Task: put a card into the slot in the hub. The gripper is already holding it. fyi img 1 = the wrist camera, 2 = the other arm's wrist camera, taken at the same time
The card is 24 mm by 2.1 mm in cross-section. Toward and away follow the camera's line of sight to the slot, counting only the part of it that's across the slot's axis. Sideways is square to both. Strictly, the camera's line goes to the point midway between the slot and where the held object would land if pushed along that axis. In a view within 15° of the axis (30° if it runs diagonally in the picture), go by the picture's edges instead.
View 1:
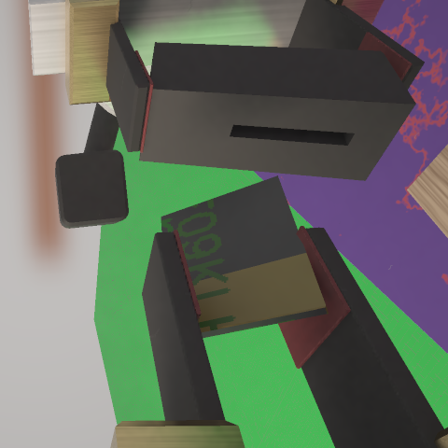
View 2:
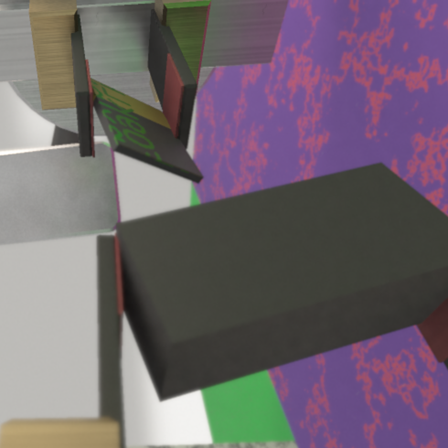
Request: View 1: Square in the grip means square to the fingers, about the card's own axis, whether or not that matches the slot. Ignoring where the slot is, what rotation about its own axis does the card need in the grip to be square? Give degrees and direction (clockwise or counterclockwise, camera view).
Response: 32° clockwise

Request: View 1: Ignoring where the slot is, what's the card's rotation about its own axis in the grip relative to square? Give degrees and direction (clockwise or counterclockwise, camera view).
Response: 32° counterclockwise

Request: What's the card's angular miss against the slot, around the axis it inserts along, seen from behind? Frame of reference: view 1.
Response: 32 degrees counterclockwise

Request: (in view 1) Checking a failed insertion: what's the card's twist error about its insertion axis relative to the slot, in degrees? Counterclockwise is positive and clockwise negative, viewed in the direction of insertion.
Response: 32°

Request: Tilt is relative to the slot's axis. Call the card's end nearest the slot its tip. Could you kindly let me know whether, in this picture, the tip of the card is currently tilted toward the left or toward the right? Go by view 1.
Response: The tip is tilted toward the left.

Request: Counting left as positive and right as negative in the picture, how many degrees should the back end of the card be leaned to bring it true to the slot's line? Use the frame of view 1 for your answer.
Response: 5°
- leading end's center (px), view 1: (217, 200)
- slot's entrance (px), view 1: (289, 135)
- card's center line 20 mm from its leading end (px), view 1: (231, 271)
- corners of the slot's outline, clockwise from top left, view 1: (233, 124), (354, 133), (347, 145), (229, 136)
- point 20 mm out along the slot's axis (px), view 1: (305, 192)
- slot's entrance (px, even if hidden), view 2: (268, 225)
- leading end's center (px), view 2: (161, 165)
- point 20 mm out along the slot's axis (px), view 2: (221, 167)
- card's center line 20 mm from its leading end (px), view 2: (136, 119)
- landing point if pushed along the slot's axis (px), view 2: (201, 226)
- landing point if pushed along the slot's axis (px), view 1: (213, 146)

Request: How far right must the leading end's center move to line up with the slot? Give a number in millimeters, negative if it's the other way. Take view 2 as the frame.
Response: 10

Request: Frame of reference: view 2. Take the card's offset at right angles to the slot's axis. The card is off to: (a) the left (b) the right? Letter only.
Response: a

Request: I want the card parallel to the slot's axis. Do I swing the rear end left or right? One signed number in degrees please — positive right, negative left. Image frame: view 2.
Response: -2

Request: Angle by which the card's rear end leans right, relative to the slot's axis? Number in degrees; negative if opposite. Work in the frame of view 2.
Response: 2
